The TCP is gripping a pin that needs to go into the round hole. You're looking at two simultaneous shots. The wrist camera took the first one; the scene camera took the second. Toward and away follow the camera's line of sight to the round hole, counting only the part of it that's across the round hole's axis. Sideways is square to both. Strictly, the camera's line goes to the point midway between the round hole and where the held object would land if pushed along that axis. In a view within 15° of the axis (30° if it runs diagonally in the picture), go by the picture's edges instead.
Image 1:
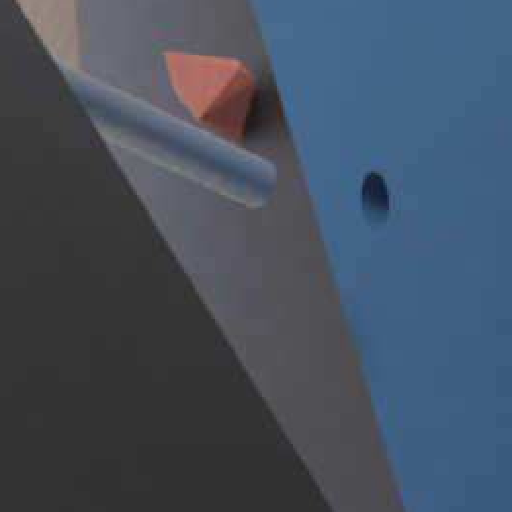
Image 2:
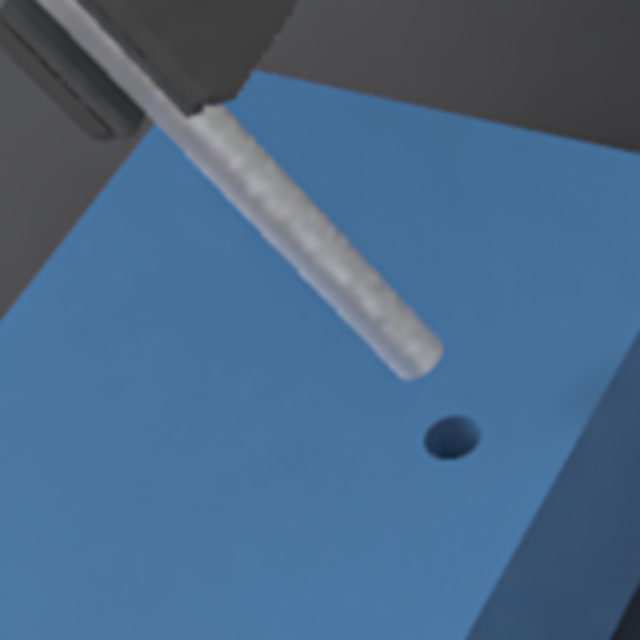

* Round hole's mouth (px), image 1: [374, 200]
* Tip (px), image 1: [259, 184]
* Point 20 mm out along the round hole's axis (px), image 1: [158, 175]
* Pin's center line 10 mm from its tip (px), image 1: [167, 140]
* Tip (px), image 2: [419, 358]
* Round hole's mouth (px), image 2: [452, 437]
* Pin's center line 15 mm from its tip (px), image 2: [306, 238]
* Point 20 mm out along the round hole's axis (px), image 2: [393, 278]
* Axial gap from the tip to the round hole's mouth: 11 mm
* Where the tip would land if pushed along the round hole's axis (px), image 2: [450, 439]
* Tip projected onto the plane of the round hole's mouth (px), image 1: [374, 197]

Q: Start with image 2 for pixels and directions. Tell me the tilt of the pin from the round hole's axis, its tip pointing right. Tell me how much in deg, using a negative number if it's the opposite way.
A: 18.6

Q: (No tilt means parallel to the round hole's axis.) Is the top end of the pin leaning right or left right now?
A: Left

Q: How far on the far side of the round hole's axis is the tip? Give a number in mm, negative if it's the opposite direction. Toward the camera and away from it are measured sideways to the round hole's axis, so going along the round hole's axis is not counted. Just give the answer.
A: 0

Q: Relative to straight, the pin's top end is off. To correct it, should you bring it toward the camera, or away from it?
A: toward

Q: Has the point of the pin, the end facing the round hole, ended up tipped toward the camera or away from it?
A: Toward the camera

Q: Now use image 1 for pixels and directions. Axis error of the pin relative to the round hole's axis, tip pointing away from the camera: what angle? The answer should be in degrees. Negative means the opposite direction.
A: 13.4

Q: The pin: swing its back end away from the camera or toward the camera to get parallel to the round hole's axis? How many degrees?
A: 13.4° away
